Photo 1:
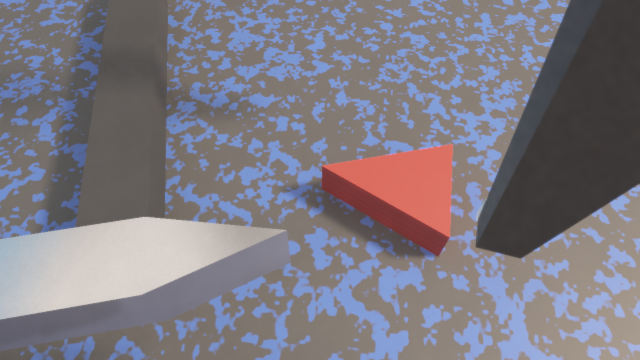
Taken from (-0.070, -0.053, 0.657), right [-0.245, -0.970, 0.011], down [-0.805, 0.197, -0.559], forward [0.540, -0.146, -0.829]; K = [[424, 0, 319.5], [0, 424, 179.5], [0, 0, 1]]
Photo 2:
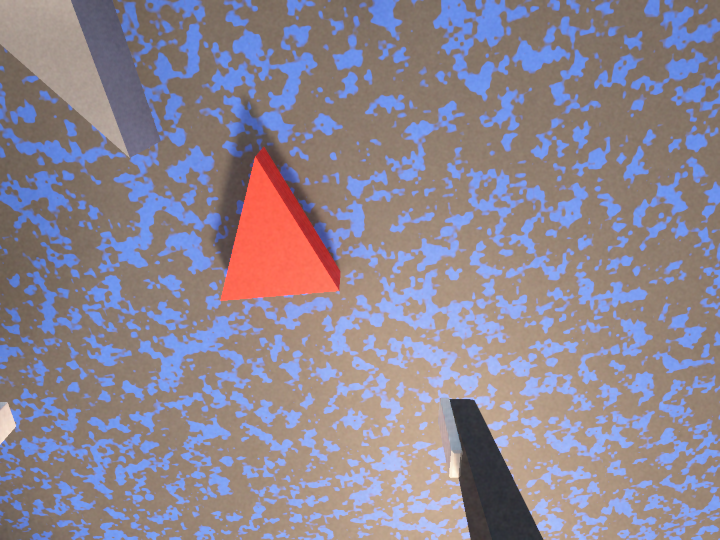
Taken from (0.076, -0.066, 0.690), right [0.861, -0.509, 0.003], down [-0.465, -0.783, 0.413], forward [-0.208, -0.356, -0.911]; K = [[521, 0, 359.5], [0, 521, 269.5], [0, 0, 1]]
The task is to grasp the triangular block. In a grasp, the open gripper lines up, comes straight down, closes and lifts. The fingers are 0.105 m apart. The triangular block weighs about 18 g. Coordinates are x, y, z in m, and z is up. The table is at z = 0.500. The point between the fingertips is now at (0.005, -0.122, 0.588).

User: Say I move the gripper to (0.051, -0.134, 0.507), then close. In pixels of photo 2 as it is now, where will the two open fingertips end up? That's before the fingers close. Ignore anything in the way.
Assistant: (254, 245) and (532, 242)

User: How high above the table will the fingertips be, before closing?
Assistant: 0.007 m

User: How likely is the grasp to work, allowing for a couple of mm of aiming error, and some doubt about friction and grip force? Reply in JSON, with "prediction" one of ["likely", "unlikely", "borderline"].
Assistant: {"prediction": "unlikely"}
